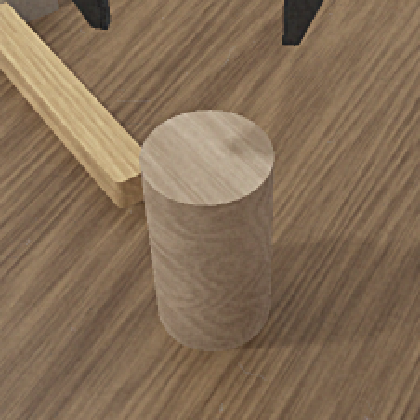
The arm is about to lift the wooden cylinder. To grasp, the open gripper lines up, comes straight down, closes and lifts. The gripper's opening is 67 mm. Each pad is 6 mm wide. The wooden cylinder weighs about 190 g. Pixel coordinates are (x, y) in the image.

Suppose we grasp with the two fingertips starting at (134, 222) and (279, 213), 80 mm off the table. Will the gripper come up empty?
No.
